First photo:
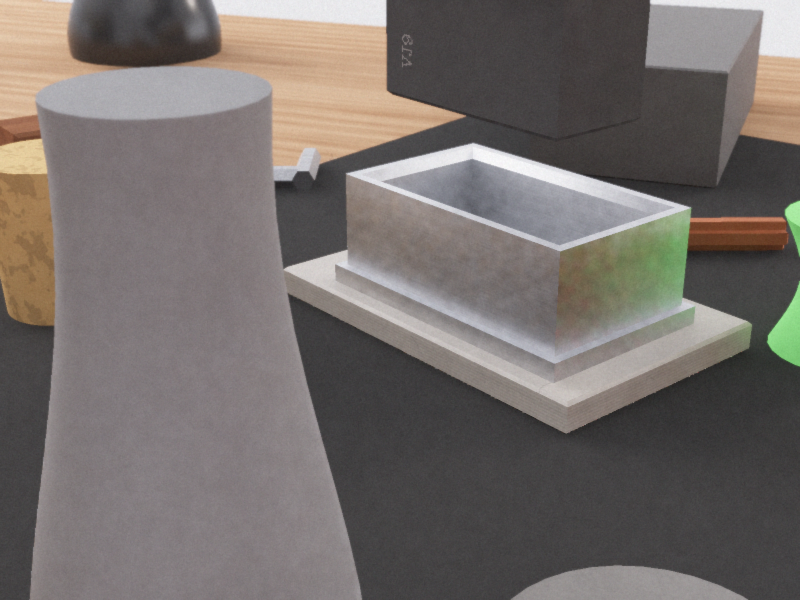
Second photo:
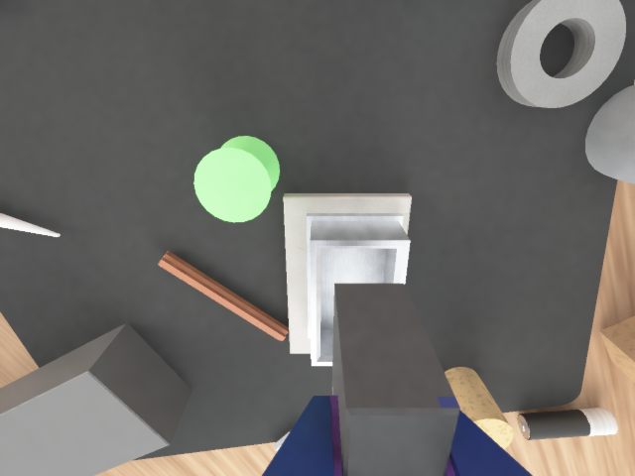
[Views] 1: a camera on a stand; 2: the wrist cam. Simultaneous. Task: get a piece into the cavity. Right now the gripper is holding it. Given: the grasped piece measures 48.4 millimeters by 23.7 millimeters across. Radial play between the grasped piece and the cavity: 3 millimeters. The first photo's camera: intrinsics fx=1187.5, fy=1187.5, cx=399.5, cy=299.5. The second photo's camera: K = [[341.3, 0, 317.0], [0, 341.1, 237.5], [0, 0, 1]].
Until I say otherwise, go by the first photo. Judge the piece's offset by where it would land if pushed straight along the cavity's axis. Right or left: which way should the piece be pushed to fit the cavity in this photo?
It should be pushed to the right.
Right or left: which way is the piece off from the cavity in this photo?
It's off to the left.
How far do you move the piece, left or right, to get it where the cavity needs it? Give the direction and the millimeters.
1.2 mm right
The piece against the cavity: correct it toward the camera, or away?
away
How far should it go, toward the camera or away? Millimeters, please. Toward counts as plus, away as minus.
-0.7 mm
